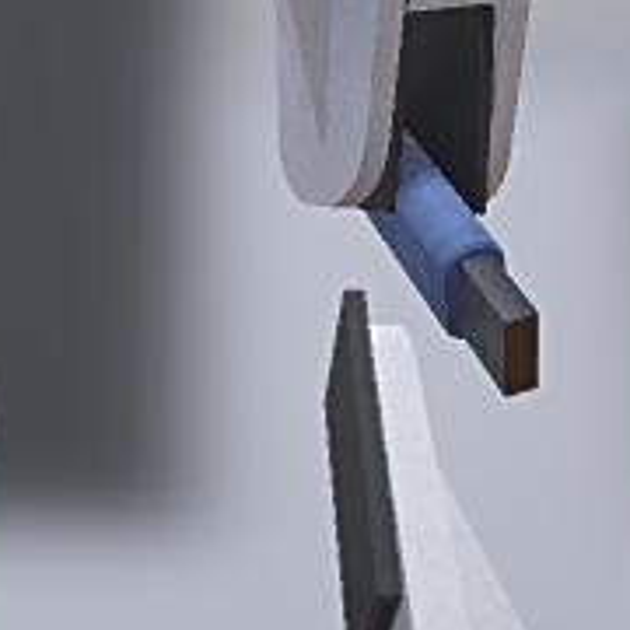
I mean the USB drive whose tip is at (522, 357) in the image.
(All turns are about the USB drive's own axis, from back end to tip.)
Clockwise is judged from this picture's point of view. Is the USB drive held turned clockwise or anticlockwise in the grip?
Anticlockwise
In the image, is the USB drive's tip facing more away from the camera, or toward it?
Toward
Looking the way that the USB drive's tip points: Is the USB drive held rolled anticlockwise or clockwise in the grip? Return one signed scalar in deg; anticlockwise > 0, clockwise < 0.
-25
